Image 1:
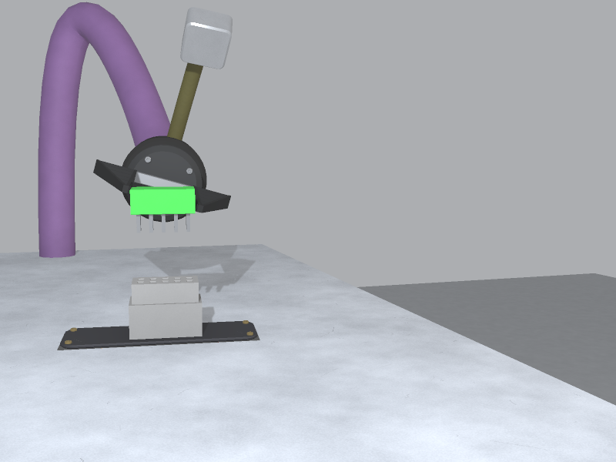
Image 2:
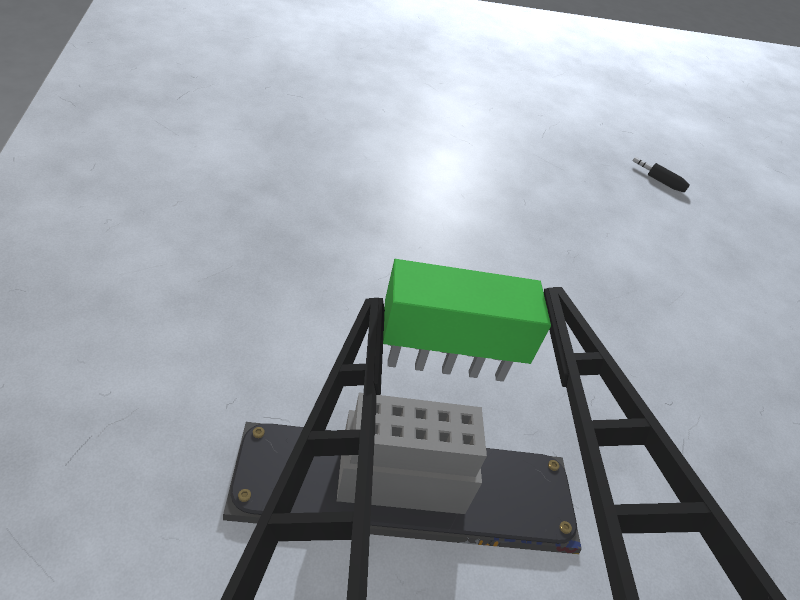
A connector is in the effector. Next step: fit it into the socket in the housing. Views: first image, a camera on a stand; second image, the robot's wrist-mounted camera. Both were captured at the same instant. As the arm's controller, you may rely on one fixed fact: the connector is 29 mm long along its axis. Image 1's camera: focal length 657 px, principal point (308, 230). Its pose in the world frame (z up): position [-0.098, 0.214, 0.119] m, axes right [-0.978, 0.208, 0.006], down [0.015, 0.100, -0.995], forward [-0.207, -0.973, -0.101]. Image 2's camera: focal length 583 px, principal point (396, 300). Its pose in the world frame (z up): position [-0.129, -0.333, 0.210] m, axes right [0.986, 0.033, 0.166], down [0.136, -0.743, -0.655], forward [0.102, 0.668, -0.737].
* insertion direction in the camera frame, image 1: [-0.02, 0.98, 0.17]
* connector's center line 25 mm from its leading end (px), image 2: (467, 300)
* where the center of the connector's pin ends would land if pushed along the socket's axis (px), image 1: (164, 280)
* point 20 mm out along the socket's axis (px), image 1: (164, 250)
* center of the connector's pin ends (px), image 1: (163, 231)
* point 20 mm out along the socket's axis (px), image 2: (434, 387)

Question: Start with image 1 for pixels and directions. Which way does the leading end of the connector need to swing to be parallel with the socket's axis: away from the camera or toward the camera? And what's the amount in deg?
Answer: 0°
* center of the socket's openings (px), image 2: (421, 423)
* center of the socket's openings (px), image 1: (165, 280)

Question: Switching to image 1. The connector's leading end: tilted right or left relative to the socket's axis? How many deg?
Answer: 0°
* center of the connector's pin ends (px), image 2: (445, 360)

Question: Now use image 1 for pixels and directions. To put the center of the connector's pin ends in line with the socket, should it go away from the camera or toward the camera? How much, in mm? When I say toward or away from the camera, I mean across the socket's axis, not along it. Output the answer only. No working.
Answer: toward, 0.2 mm

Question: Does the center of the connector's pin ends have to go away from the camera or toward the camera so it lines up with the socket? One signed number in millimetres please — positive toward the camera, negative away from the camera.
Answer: +0.2
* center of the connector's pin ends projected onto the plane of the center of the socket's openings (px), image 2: (422, 424)
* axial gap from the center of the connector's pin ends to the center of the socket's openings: 33.5 mm
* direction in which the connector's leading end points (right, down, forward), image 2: [-0.18, 0.71, 0.69]
